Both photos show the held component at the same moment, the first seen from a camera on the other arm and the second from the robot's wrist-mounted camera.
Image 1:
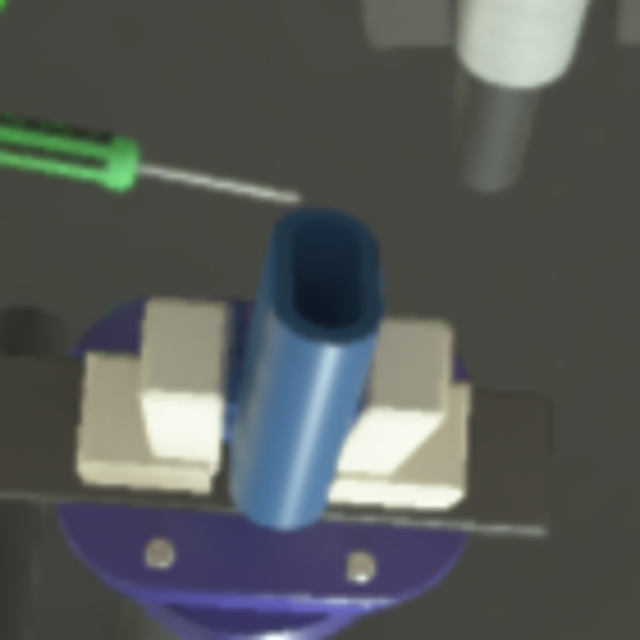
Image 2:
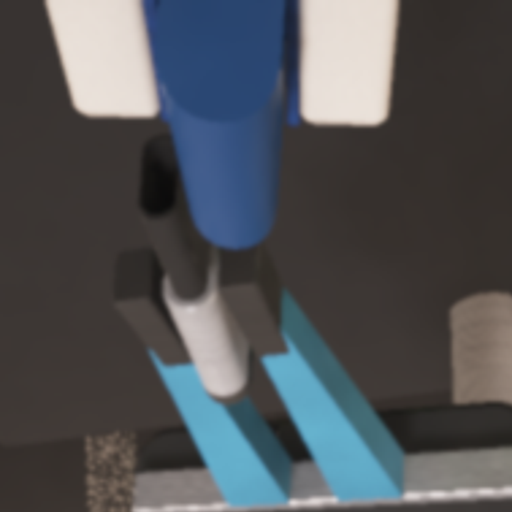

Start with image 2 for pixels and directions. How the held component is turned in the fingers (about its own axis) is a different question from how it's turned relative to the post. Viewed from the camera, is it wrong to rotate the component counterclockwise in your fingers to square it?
No
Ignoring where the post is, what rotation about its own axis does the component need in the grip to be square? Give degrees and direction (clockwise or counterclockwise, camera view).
2.6° counterclockwise
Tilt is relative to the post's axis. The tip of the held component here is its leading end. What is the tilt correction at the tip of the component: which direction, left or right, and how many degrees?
Right, 2.8°
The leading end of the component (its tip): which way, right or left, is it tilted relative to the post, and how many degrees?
Left, 2.8°
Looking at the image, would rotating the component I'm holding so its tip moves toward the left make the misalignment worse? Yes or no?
Yes
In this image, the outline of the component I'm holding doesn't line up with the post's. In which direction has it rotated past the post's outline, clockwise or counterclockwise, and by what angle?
Clockwise, 2.7°.
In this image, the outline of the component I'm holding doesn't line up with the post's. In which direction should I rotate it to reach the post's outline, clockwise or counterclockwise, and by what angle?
Counterclockwise, 2.7°.
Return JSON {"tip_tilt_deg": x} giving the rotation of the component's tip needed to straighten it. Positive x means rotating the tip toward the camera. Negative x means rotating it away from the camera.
{"tip_tilt_deg": 20.3}
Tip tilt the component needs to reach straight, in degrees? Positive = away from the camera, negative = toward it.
-20.3°
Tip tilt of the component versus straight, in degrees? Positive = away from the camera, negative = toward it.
+20.3°
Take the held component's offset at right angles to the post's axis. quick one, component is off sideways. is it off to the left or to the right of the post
to the right
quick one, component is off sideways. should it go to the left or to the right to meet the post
to the left
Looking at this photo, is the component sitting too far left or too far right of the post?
It's sitting too far right.
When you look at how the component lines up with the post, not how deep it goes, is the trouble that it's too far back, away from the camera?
No
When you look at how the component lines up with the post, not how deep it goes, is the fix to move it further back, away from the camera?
Yes
